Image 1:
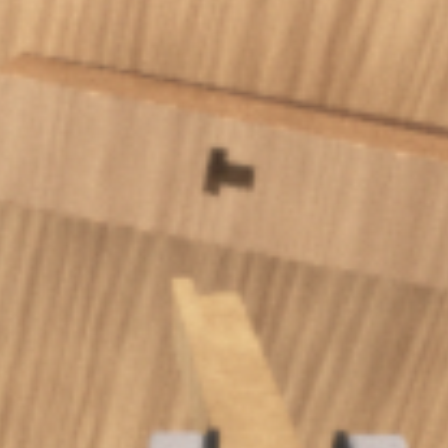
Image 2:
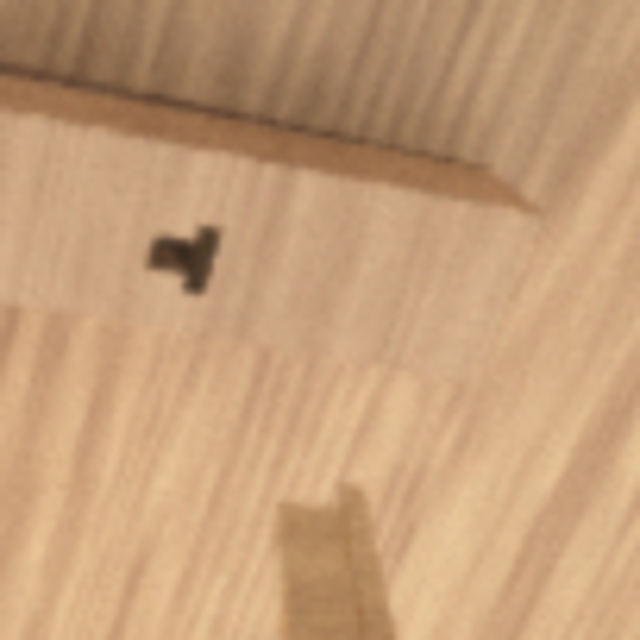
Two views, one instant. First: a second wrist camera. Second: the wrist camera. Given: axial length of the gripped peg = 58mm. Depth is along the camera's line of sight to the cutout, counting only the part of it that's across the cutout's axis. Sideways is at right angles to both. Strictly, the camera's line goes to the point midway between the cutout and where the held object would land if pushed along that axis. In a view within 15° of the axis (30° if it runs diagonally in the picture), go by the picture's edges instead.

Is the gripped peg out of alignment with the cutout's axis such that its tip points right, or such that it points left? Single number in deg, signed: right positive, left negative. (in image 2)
8
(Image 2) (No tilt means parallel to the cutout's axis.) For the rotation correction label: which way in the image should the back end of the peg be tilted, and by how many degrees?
Right, 8°
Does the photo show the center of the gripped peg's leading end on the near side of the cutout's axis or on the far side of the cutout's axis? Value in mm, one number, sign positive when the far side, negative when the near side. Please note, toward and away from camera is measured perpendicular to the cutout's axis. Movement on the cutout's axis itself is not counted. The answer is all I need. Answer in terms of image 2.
3
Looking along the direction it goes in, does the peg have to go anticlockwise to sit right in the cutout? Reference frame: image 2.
No
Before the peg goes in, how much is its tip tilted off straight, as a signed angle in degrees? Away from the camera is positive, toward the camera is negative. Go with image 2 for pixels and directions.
+7°
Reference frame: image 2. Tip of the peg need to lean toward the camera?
Yes
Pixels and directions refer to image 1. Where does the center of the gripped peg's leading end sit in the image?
x=205, y=308
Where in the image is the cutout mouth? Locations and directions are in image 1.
x=229, y=174
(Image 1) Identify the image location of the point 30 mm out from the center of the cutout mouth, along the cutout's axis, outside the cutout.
x=223, y=220
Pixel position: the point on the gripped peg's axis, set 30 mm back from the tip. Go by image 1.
x=244, y=428
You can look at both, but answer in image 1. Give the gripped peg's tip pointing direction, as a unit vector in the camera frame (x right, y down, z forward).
[-0.13, -0.27, 0.95]
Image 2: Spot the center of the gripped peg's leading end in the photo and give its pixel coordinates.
x=316, y=520
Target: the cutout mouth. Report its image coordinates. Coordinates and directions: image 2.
x=181, y=256
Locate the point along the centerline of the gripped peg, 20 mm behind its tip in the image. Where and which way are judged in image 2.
x=329, y=612
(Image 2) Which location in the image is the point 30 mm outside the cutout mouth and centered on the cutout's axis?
x=223, y=330
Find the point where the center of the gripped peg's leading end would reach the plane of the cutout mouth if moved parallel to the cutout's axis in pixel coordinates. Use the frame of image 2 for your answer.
x=183, y=278
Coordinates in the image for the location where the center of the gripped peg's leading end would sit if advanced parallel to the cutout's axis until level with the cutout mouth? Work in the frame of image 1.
x=227, y=159
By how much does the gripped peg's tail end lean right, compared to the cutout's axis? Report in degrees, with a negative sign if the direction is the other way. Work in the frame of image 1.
10
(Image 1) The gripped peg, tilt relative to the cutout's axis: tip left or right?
Left
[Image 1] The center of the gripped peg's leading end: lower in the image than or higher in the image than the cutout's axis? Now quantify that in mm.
Higher, 3 mm
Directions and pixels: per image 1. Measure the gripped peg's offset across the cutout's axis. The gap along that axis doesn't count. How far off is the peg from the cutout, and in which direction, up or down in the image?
3 mm up
